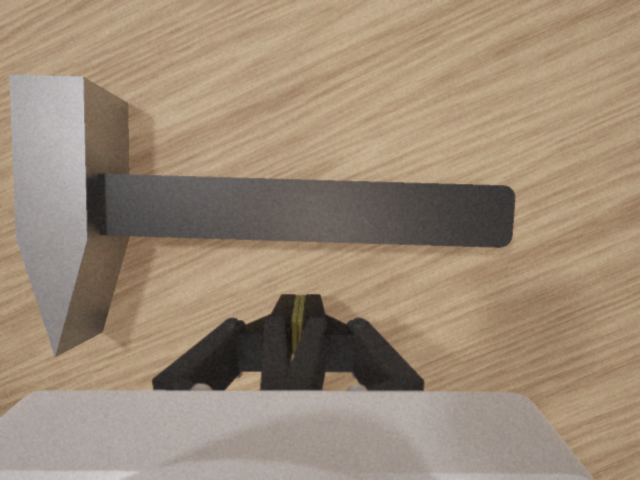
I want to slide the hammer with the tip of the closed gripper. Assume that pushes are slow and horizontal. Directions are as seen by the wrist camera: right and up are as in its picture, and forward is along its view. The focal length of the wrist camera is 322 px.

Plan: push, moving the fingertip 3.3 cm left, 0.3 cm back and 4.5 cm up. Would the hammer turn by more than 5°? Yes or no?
Yes

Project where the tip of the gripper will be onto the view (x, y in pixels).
(223, 204)

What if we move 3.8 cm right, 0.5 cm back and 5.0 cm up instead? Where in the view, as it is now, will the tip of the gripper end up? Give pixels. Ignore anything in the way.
(390, 192)
